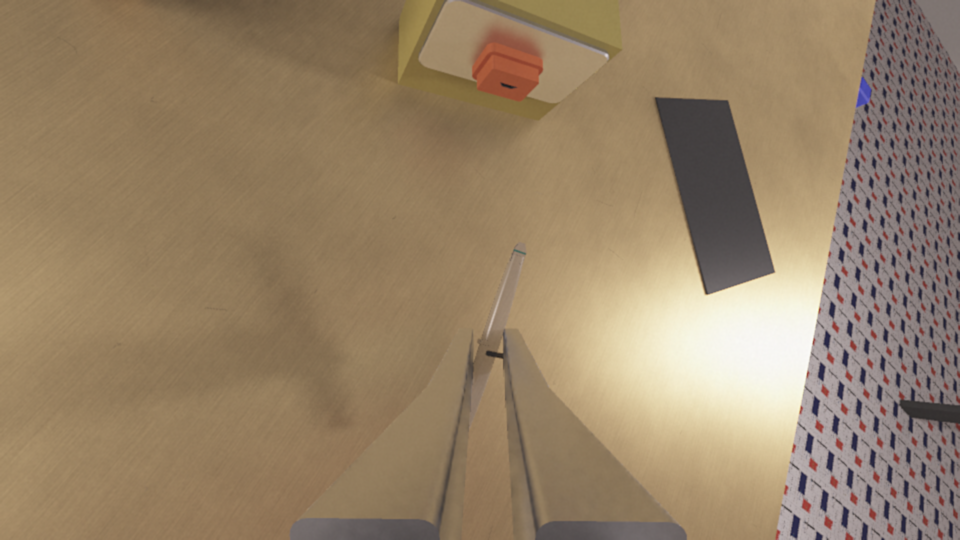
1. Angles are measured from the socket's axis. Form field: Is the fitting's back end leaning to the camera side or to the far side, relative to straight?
The back end leans 8.8° to the far side.
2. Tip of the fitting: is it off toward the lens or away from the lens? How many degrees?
Toward the lens, 8.8°
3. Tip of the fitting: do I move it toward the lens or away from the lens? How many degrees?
Away from the lens, 8.8°
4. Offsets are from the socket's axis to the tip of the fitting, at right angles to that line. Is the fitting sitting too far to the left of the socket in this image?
No
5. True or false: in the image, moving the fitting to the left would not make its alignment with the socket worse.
True
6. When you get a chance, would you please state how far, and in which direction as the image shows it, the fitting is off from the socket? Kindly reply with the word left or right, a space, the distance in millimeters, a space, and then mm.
right 3.8 mm
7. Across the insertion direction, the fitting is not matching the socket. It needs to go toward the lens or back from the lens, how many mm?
Back from the lens, 3.8 mm.
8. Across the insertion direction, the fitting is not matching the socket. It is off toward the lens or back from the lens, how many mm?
Toward the lens, 3.8 mm.
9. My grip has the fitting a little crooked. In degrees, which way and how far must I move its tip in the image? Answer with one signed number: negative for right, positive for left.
19.4°
